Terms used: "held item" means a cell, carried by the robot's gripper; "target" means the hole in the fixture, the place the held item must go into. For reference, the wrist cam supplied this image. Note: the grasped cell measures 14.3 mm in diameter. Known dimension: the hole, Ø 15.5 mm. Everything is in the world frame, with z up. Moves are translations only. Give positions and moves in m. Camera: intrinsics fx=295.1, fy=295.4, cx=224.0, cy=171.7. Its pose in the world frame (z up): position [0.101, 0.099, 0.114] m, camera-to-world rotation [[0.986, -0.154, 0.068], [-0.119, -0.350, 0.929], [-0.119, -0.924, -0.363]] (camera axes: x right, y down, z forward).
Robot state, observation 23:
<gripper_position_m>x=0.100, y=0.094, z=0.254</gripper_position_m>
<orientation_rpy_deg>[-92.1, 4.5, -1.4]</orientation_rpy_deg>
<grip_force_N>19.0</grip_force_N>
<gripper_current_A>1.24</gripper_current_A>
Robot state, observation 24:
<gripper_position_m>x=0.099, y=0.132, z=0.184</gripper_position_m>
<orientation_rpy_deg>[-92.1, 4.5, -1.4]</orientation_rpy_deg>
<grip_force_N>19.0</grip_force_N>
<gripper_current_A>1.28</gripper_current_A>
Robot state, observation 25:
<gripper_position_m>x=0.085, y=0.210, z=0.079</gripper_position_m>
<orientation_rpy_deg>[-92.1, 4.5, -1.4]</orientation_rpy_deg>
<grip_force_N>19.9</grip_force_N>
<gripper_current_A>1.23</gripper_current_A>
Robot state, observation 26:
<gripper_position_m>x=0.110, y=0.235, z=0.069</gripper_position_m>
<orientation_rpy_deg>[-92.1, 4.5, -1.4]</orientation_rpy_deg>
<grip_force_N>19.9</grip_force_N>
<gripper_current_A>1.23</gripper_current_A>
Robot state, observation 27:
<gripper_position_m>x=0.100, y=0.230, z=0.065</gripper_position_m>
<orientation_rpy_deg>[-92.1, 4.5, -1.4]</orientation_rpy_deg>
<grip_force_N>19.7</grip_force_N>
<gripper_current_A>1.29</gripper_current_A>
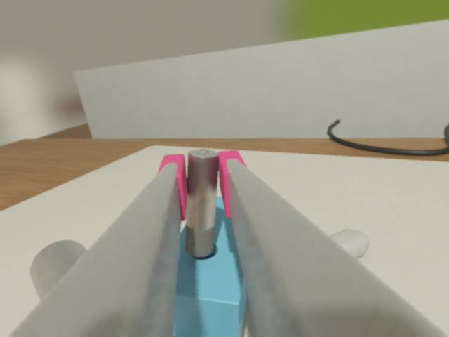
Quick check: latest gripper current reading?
1.29 A
